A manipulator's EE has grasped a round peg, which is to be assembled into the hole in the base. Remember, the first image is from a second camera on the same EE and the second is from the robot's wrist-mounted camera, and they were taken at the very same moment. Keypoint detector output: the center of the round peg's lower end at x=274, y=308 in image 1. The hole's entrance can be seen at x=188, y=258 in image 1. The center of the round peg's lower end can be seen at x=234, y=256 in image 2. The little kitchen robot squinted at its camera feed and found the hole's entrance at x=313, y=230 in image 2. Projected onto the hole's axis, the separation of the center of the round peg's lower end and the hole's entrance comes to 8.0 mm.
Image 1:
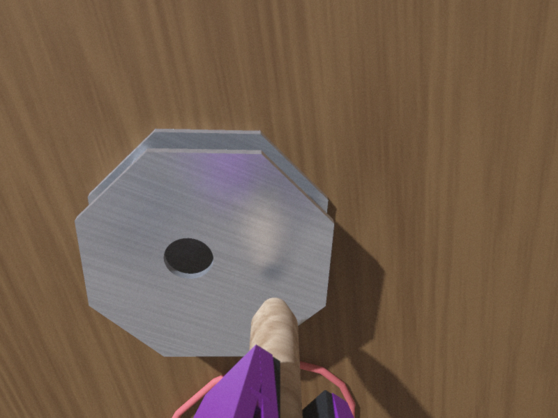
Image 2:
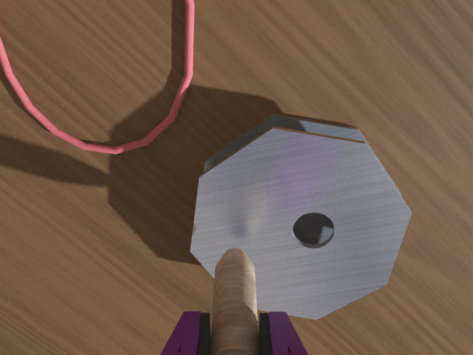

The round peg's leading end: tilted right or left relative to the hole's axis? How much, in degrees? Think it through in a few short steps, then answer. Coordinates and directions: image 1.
Leading end at x=274, y=308
10 mm back along its center line: x=274, y=333
If it were straight, that would be at x=276, y=335
The difference has a component of 2.1 px left
At about 4.1 px/mm, that's 2.1 / 4.1 = 0.5 mm
Its back end leans asin(0.5 / 10) = 3° that way, so its leading end points right
Final answer: right, 3°

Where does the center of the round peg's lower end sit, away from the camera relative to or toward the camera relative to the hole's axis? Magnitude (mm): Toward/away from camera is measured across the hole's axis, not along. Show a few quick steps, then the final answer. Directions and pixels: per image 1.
Image 1: leading end at x=274, y=308, hole at x=188, y=258
Image 2: leading end at x=234, y=256, hole at x=313, y=230
Let g be the gap along the axis, d the offset away from image 1's camera, and s the offset to the right in image 1
s ≈ 22.9 mm
In image 1 it looks 9.3 mm out along the axis: 0.58 g + 0.81 d - 0.11 s = 9.3
In image 2 it looks 4.9 mm out along the axis: 0.51 g - 0.79 d + 0.34 s = 4.9
Solving: g = 8.0 mm, d = 8.8 mm
Final answer: away, 8.8 mm

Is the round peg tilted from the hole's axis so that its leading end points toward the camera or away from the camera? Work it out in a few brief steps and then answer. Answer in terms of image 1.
Leading end at x=274, y=308
10 mm back along its center line: x=274, y=333
If it were straight, that would be at x=276, y=335
The difference has a component of 2.1 px toward the camera
At about 3.12 px/mm, that's 2.1 / 3.12 = 0.7 mm
Its back end leans asin(0.7 / 10) = 4° that way, so its leading end points away from the camera
Final answer: away
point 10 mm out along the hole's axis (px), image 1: x=184, y=282
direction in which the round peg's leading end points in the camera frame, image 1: [0.00, -0.43, 0.90]
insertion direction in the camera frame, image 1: [-0.05, -0.49, 0.87]
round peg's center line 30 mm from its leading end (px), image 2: x=234, y=328
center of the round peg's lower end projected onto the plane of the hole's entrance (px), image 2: x=236, y=242
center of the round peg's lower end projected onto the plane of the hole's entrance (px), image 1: x=273, y=289

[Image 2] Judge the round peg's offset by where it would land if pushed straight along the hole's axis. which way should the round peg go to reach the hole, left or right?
right

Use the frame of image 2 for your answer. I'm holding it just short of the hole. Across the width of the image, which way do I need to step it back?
To the right.
